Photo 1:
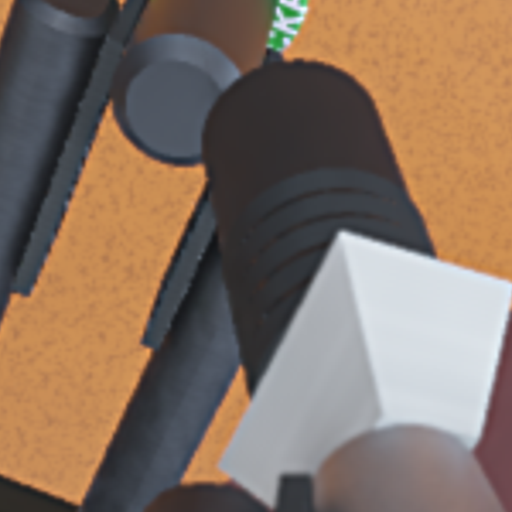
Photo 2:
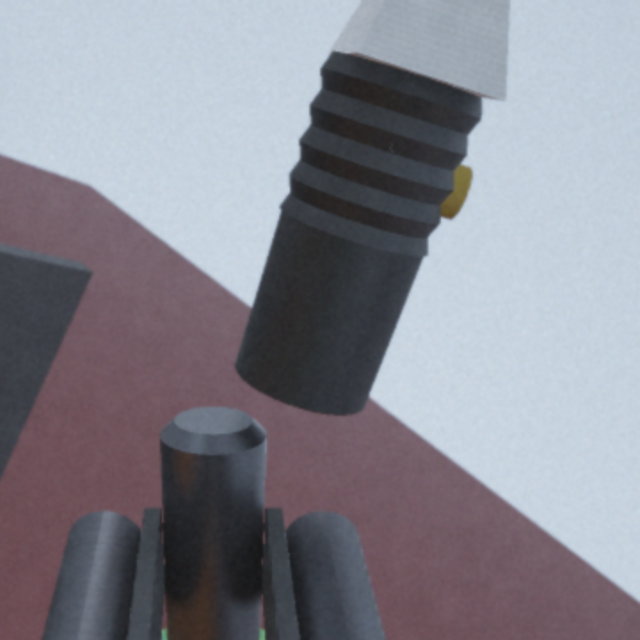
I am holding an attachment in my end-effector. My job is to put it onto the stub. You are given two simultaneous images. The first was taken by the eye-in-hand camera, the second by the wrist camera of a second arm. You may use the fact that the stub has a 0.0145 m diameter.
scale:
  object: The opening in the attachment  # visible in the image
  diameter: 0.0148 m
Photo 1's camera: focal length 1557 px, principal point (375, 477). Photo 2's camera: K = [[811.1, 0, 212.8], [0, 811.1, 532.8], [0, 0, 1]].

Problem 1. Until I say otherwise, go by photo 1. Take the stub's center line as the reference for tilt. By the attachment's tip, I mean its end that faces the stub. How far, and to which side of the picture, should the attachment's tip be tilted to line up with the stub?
15° to the right

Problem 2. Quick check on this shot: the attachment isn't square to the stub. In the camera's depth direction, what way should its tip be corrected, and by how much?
Away from the camera, 4°

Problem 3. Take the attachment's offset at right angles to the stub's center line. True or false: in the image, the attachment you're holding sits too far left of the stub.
False

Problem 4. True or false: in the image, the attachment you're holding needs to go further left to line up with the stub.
True
